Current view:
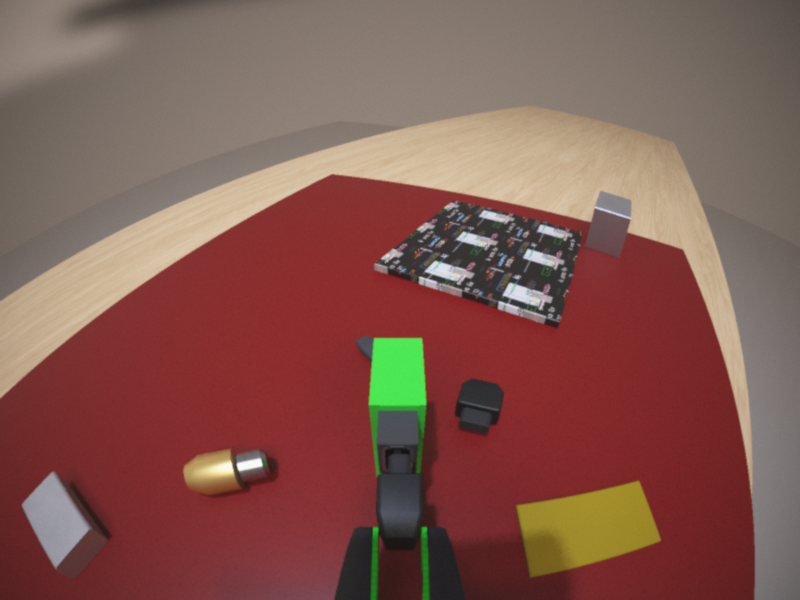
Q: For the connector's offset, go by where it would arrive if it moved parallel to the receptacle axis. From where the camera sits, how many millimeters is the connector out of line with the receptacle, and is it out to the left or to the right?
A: 0.7 mm, to the right

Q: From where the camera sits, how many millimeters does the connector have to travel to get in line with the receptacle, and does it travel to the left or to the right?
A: 0.7 mm, to the left

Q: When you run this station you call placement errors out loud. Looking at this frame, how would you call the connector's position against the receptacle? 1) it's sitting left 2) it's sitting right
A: 2
